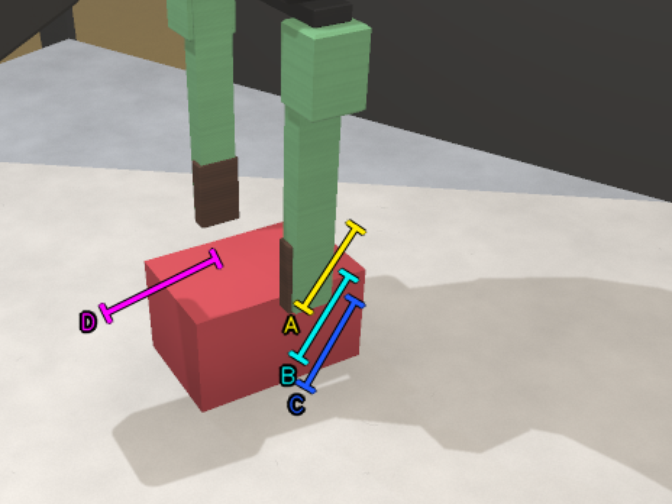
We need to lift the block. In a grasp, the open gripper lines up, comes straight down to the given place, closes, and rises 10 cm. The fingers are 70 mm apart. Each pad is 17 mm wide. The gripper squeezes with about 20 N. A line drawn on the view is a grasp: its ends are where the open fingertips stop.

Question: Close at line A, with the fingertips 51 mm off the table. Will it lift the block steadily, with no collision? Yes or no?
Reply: No
